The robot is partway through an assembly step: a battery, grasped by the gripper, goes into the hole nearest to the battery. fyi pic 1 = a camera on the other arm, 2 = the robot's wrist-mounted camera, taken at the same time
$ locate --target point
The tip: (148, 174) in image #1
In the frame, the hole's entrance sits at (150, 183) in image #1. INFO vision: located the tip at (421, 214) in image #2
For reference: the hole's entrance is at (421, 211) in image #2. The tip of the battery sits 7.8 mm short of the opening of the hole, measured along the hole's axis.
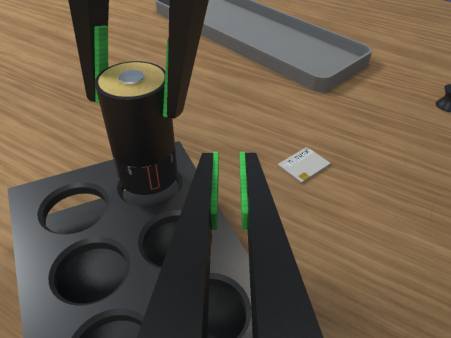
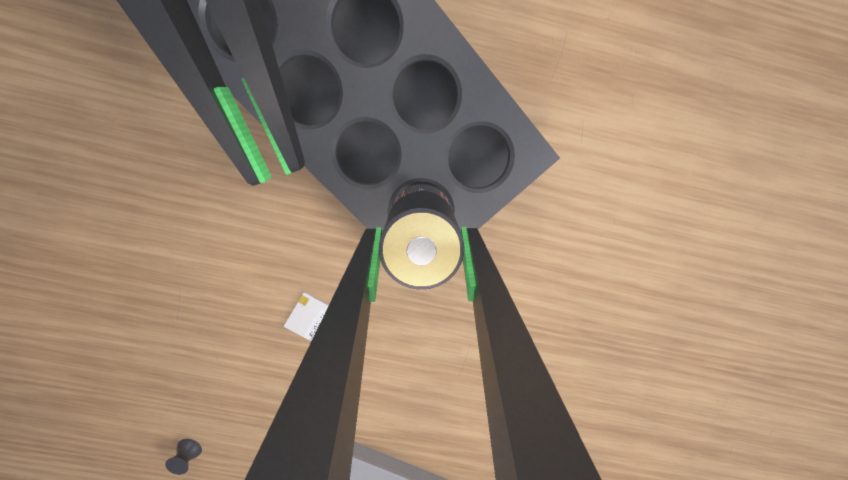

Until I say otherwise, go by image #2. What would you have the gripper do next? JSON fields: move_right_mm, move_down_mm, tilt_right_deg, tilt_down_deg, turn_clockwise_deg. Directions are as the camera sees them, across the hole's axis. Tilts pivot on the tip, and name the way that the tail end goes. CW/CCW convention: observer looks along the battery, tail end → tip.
{"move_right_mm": -0.1, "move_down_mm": 0.1, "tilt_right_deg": 0, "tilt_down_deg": 0, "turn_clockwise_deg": 0}
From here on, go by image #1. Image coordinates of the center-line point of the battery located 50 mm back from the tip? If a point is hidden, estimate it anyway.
(135, 98)
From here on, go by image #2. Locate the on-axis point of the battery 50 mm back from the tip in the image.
(421, 242)
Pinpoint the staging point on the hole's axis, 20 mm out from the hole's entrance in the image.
(421, 220)
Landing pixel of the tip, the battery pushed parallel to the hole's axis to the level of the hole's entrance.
(421, 211)
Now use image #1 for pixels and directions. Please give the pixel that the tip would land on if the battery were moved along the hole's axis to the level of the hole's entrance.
(150, 183)
